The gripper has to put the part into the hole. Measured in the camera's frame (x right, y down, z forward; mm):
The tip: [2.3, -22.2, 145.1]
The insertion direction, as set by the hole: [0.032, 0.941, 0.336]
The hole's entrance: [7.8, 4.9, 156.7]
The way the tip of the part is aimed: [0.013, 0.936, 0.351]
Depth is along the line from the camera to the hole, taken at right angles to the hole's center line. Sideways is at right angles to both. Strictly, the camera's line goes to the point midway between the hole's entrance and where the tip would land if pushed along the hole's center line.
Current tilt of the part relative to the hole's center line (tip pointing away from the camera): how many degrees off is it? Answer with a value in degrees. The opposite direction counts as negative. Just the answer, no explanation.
0.9

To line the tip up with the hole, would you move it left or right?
Right

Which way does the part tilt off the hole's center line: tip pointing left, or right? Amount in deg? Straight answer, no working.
Left, 1.1°

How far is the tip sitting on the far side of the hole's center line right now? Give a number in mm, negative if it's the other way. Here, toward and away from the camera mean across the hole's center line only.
-2
